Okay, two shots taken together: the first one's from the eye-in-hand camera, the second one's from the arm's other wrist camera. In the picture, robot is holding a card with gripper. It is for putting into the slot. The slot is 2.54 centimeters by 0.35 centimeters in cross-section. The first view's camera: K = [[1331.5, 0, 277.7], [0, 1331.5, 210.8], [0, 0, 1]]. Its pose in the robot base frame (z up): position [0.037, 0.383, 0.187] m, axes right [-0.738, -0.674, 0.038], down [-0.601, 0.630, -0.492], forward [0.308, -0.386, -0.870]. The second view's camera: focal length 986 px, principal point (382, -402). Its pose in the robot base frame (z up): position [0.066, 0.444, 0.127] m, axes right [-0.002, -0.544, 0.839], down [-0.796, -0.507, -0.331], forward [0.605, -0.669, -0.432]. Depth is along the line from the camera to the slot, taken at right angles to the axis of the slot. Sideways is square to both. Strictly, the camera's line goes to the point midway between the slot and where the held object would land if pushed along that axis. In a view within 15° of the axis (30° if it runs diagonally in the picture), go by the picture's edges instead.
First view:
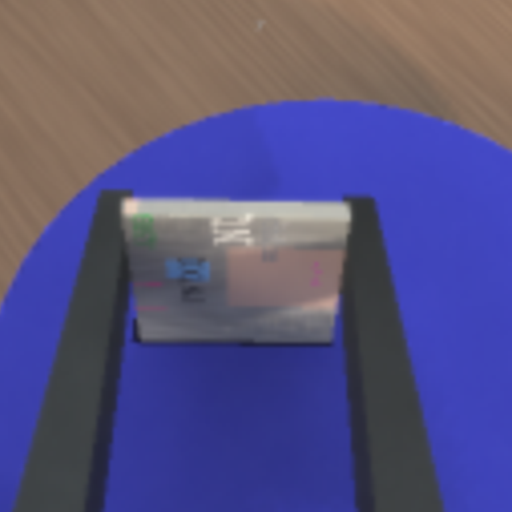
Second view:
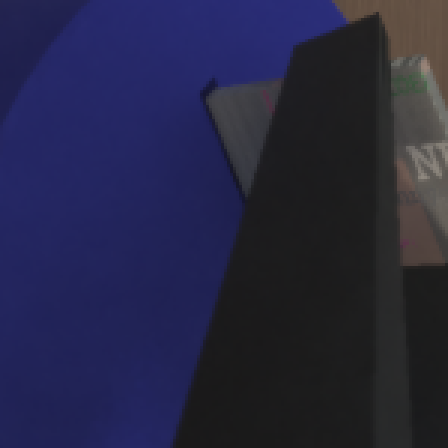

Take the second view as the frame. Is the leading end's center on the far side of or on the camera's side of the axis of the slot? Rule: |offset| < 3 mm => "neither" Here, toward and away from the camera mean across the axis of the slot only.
neither
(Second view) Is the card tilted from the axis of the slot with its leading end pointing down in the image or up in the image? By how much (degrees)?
1° down
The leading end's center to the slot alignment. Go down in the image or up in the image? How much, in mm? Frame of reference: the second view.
0.5 mm up
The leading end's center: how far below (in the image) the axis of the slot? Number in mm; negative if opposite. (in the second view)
0.5
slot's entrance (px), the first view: (233, 332)
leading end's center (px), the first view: (236, 334)
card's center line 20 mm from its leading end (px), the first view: (236, 261)
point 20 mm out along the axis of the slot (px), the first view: (234, 260)
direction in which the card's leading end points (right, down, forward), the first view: [-0.03, 0.50, 0.87]
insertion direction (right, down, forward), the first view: [-0.04, 0.49, 0.87]
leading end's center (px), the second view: (244, 180)
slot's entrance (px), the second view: (243, 176)
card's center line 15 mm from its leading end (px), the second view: (339, 169)
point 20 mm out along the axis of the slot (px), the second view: (372, 163)
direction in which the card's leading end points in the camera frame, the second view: [-0.84, 0.34, 0.43]
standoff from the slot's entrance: 0.3 mm
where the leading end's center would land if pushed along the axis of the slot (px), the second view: (242, 180)
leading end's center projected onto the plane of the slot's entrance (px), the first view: (236, 335)
